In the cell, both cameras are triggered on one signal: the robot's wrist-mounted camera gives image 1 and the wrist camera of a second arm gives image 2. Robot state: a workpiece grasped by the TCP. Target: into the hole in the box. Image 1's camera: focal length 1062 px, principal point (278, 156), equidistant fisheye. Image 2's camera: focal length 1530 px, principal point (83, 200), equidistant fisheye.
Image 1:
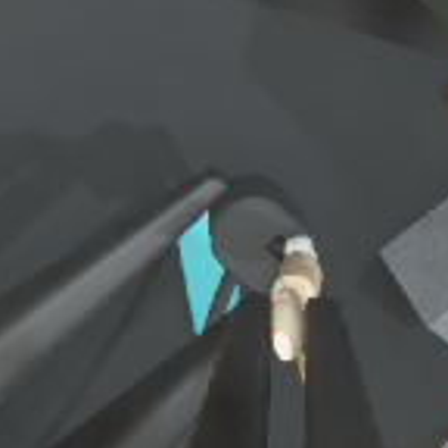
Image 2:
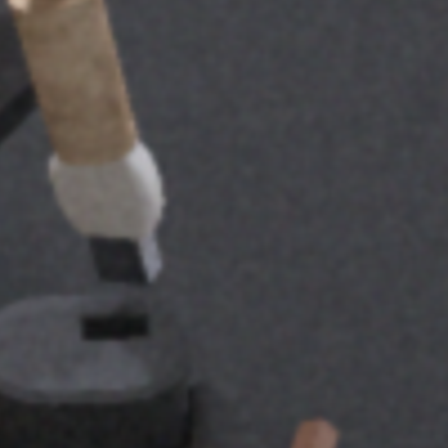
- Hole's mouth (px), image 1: (283, 252)
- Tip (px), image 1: (306, 252)
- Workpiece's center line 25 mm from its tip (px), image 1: (298, 284)
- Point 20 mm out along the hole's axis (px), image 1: (290, 293)
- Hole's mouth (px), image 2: (115, 325)
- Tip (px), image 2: (130, 274)
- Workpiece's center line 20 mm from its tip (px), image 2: (90, 124)
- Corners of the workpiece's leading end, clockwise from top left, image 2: (111, 262), (162, 267), (150, 286), (99, 281)
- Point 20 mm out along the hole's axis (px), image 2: (117, 173)
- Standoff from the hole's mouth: 3.8 mm
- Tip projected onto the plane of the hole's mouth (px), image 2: (130, 300)
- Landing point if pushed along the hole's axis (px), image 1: (304, 245)
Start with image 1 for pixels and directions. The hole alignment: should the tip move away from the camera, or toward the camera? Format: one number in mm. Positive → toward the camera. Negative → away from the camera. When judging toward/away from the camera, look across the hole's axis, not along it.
-0.7
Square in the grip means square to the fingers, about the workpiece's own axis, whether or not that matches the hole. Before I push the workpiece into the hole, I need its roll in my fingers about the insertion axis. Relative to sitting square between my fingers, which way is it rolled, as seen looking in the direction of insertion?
Counterclockwise
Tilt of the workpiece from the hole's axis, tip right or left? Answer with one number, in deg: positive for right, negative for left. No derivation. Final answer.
7
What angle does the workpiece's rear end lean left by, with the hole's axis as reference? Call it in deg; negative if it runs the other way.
7
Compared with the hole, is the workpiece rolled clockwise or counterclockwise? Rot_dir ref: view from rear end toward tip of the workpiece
Clockwise
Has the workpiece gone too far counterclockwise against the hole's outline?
No
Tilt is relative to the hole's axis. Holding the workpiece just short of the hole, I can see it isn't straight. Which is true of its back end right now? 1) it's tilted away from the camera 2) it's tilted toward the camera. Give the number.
2
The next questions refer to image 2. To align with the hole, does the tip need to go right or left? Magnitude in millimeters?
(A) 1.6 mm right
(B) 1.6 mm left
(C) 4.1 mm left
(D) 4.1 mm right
B
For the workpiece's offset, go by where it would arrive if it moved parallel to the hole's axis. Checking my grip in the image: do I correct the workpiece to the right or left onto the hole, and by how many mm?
Left, 1.6 mm
